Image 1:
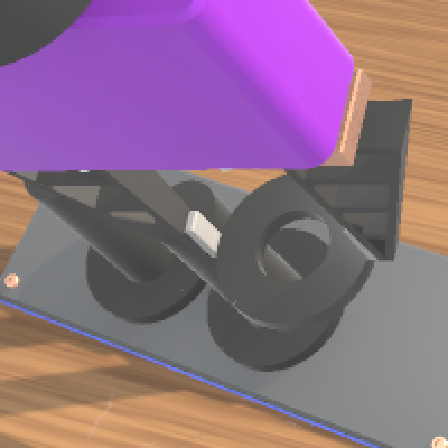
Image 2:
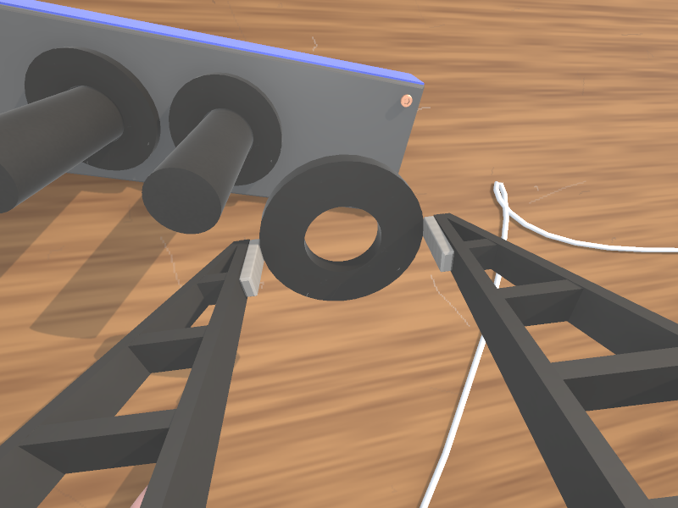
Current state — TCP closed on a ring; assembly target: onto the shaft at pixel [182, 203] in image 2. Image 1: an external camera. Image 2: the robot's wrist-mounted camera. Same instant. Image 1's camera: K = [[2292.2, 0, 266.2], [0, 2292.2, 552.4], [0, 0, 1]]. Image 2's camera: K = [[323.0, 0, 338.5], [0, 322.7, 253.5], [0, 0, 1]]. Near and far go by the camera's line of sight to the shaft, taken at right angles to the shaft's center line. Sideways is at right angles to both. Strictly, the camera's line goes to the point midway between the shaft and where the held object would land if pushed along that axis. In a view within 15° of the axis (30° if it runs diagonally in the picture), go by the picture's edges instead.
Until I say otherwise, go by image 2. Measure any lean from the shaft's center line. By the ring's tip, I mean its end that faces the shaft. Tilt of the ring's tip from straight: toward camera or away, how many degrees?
Away, 3°
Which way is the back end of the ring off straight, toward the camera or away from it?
Toward the camera, by 3°.
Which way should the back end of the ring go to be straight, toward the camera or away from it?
Away from the camera, by 3°.
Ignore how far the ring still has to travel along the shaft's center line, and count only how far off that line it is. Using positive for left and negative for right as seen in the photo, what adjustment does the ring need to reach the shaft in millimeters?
+37 mm
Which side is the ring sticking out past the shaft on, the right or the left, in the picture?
right
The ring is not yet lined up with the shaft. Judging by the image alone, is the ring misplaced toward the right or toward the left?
Toward the right
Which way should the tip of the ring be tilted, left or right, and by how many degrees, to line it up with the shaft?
Right, 2 degrees
